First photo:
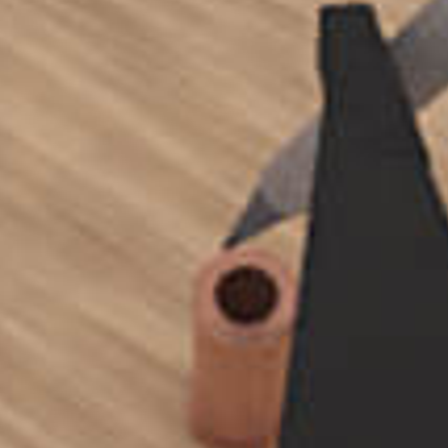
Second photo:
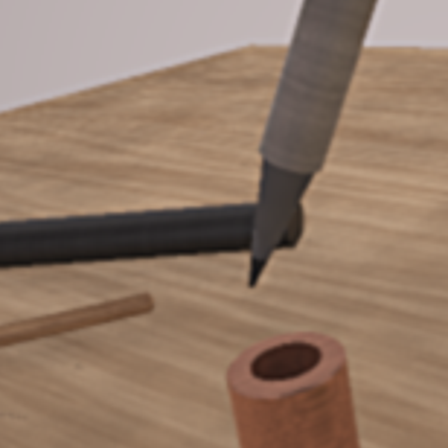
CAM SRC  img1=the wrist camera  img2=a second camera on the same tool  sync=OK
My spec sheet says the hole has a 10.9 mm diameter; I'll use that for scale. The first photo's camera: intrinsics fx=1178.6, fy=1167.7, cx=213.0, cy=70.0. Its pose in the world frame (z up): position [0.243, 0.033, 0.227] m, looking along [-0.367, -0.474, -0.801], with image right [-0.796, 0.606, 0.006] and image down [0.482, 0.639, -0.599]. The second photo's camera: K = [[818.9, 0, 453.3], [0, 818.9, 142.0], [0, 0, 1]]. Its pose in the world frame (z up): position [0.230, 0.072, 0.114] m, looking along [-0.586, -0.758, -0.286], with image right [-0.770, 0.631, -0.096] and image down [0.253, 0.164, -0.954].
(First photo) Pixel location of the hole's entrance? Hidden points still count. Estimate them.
[246, 294]
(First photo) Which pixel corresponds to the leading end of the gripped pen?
[224, 248]
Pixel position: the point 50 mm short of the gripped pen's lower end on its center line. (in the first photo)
[396, 84]
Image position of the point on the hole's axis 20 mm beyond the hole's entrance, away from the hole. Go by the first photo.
[250, 236]
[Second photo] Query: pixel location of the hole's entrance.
[286, 361]
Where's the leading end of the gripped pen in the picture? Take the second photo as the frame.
[251, 286]
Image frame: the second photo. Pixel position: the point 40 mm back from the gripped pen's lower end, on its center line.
[329, 34]
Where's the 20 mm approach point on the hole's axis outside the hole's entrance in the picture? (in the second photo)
[264, 238]
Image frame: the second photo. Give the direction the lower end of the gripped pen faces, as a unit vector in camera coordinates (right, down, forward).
[-0.33, 0.90, 0.27]
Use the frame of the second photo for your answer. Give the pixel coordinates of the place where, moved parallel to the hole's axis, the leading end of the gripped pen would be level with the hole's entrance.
[263, 355]
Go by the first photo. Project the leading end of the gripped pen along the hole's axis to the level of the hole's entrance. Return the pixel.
[223, 281]
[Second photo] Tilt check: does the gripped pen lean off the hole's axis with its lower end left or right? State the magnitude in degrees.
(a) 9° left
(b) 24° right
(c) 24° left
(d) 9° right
c
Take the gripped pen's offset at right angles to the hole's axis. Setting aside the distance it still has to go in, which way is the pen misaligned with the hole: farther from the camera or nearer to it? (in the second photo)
Farther
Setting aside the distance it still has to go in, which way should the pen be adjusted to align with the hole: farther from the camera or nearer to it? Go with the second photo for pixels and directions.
Nearer
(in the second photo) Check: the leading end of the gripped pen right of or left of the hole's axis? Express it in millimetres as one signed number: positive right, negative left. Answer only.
-3
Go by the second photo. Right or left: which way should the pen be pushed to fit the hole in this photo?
It should be pushed to the right.
